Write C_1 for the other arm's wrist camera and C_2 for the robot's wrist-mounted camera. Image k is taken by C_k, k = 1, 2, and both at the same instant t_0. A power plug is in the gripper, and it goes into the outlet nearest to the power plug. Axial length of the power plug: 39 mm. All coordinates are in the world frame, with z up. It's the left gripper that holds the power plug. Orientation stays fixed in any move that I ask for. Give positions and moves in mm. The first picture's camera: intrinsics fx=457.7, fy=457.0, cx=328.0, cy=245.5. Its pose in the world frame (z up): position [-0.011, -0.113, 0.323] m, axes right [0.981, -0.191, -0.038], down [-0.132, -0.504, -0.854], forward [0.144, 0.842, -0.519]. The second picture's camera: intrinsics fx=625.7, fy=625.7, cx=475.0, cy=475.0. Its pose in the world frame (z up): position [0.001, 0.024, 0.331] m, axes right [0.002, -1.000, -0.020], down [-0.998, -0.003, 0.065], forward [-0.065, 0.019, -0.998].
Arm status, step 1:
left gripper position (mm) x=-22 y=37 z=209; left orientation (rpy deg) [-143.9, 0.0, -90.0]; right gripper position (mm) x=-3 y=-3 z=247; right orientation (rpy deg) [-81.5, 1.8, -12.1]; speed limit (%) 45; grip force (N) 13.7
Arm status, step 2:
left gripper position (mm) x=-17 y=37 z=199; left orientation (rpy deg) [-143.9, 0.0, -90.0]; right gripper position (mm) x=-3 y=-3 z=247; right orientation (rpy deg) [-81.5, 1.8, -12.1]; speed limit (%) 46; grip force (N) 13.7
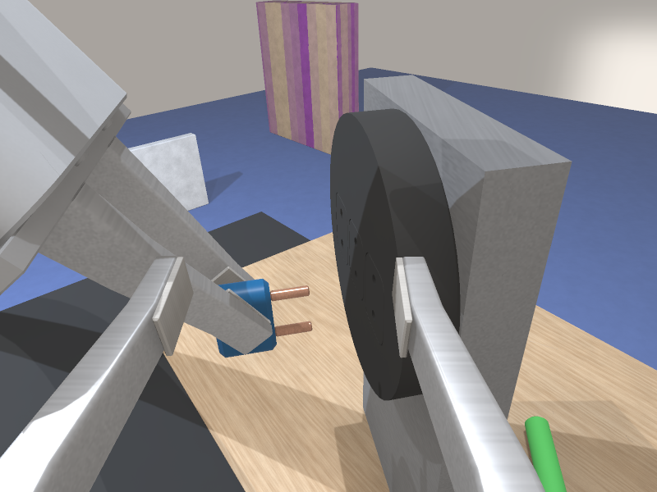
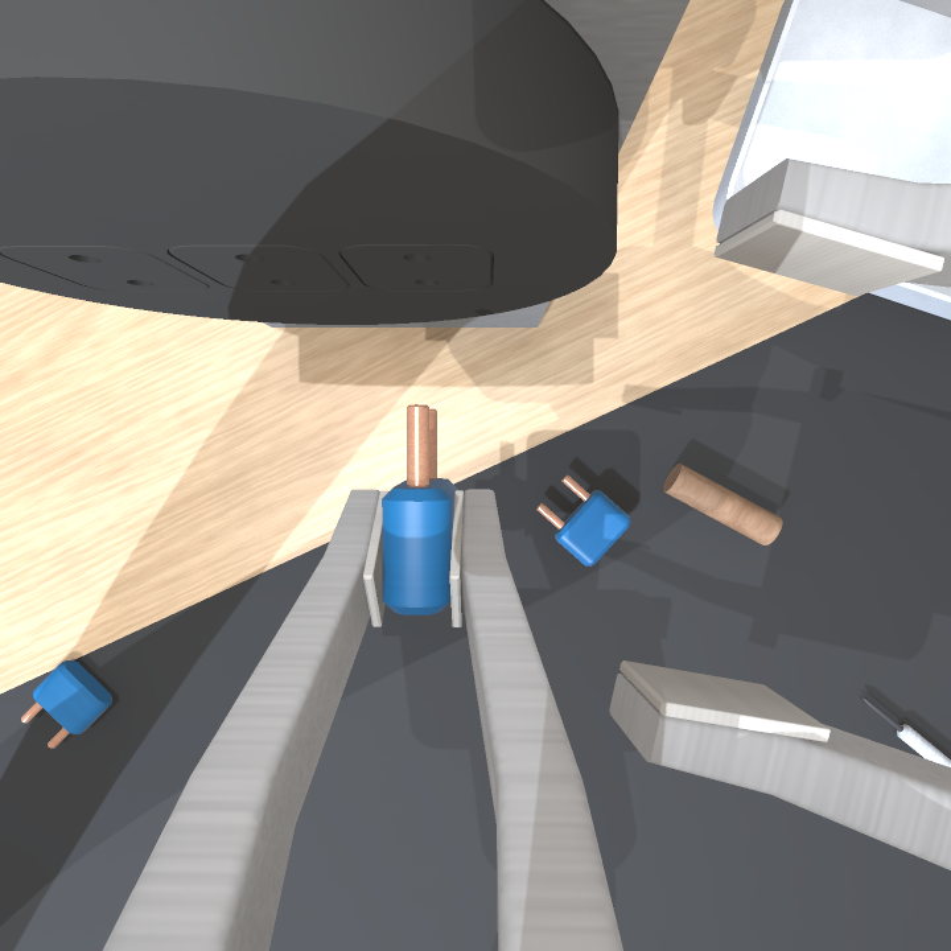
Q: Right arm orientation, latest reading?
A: [-81.5, 1.8, -12.1]

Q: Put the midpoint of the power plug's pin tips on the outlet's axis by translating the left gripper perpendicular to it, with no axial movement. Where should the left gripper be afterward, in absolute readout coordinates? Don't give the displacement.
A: x=-17 y=37 z=199

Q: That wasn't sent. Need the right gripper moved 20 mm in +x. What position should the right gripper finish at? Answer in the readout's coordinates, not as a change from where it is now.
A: x=17 y=-3 z=247
